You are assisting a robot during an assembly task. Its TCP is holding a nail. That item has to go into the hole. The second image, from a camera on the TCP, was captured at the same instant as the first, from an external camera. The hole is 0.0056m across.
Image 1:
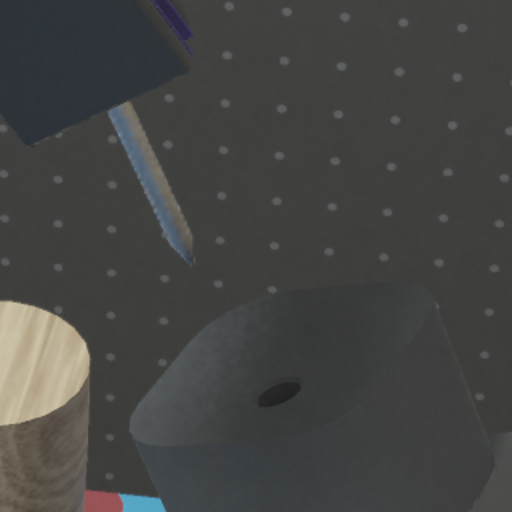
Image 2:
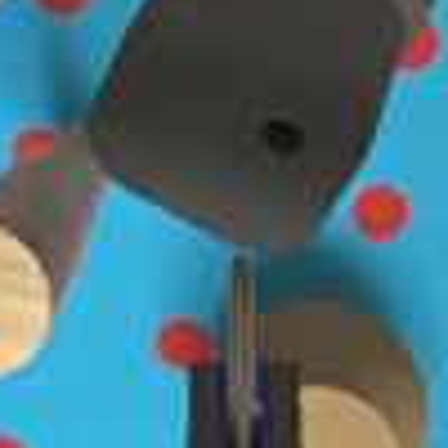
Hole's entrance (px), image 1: [277, 391]
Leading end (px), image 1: [192, 265]
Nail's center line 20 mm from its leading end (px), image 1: [134, 140]
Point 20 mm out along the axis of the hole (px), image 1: [217, 249]
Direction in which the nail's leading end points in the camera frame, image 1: [0.34, 0.67, 0.66]
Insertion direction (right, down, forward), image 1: [0.37, 0.82, 0.43]
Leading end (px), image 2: [238, 251]
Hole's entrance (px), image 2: [280, 140]
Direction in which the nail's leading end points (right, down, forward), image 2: [0.00, -0.41, 0.91]
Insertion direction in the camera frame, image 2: [0.27, -0.43, 0.86]
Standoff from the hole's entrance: 18.8 mm
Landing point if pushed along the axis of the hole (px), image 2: [276, 161]
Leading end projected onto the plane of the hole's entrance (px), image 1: [249, 397]

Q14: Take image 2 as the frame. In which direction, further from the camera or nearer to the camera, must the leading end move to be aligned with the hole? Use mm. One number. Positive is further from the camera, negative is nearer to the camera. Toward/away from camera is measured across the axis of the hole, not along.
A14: -3.6

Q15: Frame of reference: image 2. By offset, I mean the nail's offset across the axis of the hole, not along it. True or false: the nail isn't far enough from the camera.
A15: False

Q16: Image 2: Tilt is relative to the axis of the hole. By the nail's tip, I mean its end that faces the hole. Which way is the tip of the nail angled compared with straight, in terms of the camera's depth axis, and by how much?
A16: Away from the camera, 7°

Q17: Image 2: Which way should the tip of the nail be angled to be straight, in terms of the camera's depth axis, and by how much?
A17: Toward the camera, 7°
